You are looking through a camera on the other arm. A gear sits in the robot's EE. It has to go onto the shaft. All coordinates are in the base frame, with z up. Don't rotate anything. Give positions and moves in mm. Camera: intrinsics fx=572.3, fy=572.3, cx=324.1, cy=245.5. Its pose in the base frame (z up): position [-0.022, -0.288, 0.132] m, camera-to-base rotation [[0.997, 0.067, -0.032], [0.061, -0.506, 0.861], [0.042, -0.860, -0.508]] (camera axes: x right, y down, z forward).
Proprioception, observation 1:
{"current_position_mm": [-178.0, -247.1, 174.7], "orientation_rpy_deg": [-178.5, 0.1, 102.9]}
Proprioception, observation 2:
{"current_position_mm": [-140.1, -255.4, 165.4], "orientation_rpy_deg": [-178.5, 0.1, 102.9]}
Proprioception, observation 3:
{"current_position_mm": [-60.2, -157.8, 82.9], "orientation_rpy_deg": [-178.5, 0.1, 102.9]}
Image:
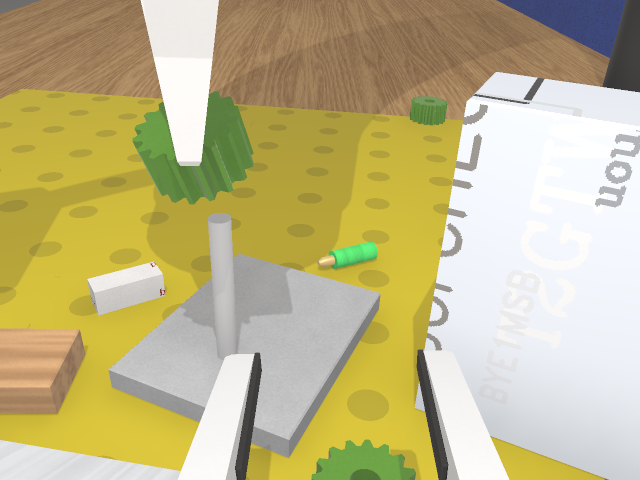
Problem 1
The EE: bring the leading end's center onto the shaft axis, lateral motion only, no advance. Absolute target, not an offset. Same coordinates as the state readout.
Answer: [-58.2, -153.7, 82.9]
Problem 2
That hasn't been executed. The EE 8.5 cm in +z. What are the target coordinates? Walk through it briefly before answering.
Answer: Now at [-60.2, -157.8, 82.9]
Move by [0.0, 0.0, 85.0]
x: -60.2 + 0.0 = -60.2
y: -157.8 + 0.0 = -157.8
z: 82.9 + 85.0 = 167.9
=> [-60.2, -157.8, 167.9]
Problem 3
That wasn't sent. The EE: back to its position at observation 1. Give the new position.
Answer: [-178.0, -247.1, 174.7]
